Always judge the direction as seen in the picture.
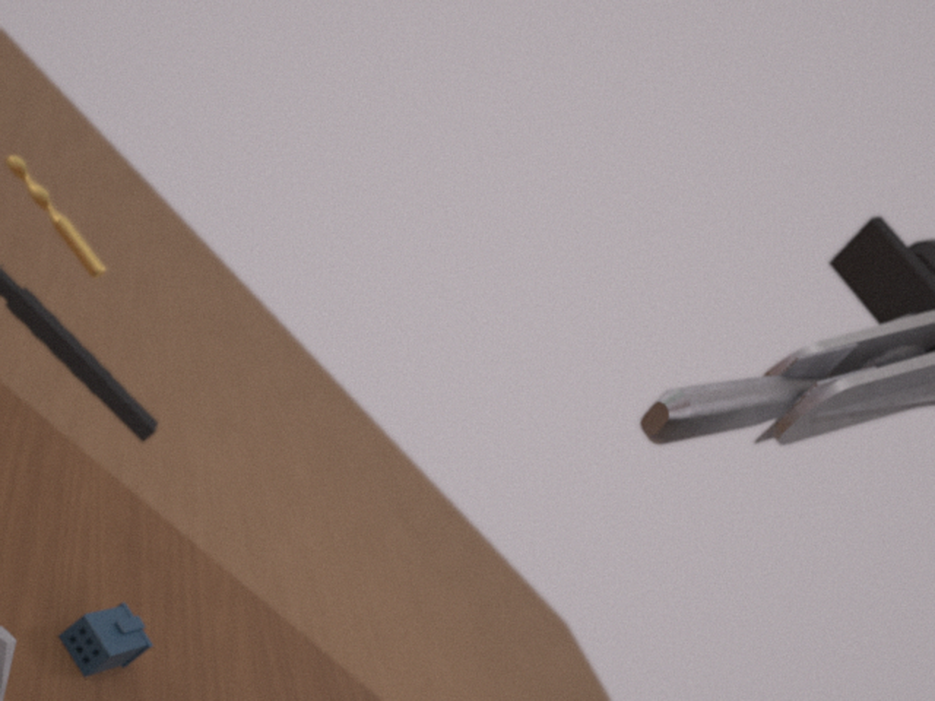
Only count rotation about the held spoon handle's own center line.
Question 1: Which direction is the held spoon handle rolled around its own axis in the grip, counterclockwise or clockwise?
Counterclockwise
